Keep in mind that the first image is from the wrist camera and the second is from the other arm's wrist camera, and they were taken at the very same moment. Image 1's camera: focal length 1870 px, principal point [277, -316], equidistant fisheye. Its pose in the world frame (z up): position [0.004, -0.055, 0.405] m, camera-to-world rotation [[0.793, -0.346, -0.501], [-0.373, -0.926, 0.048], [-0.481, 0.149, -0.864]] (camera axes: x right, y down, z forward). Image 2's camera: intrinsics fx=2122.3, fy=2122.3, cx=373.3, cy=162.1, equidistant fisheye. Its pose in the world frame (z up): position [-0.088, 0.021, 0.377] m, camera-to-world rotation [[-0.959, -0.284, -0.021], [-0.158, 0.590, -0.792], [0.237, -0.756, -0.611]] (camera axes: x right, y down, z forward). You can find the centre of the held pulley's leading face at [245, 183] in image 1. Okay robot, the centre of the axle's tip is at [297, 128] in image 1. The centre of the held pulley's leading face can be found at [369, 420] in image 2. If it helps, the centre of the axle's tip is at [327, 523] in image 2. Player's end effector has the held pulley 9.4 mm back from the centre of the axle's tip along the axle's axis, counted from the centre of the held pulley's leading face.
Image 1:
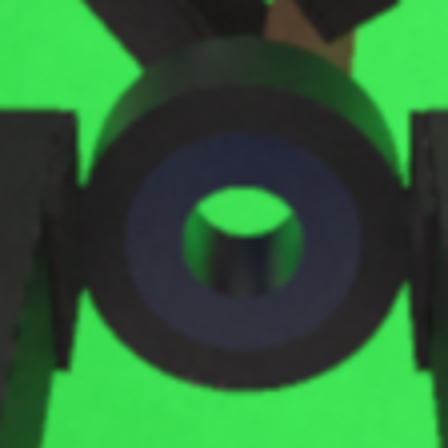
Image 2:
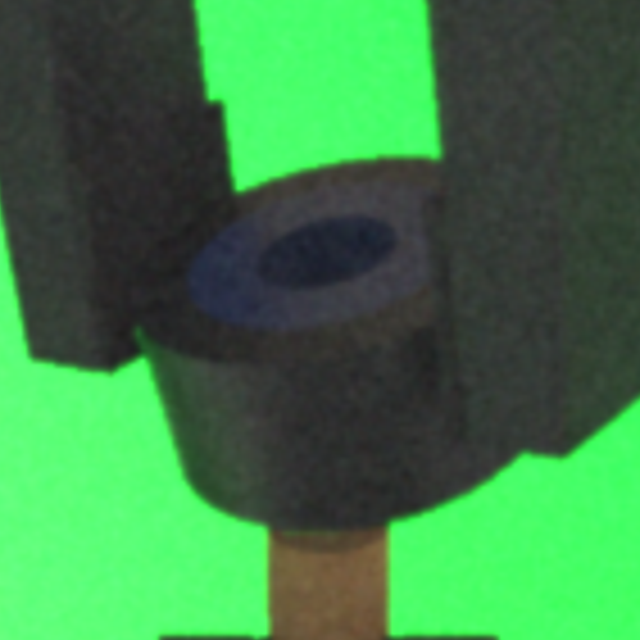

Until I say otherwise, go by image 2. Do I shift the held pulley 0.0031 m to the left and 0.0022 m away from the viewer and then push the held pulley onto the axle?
No. Swing the held pulley's back end 12° to the right and 8° away from the viewer, pivoting on its leading end. Then make that move, and guide it straight on.
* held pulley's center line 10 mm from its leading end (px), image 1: [243, 225]
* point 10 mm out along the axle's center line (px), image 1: [287, 189]
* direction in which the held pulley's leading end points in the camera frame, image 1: [0.00, -0.11, 0.99]
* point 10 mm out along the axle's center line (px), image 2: [326, 401]
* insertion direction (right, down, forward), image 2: [0.00, 0.95, 0.30]
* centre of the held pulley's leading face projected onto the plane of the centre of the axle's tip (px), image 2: [370, 537]
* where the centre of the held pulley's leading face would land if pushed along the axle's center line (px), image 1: [256, 126]
